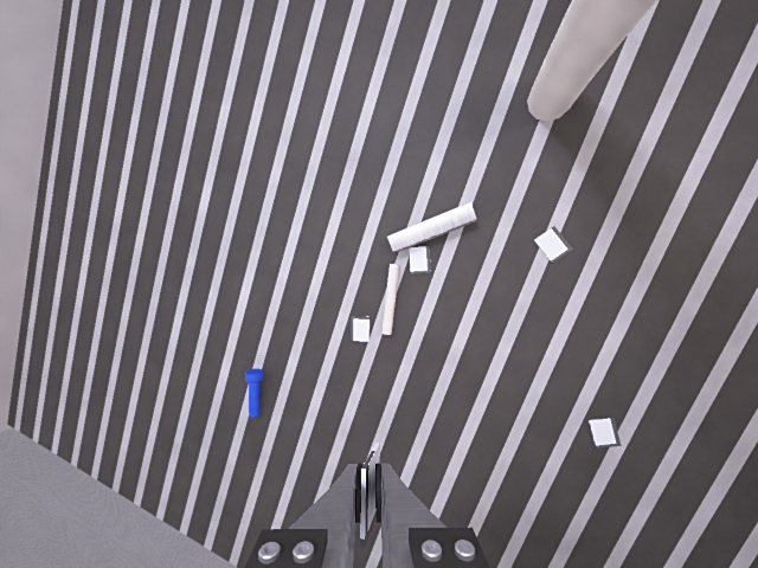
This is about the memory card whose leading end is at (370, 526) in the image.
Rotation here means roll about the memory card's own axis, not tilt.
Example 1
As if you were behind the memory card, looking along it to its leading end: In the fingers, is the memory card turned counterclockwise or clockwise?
Clockwise
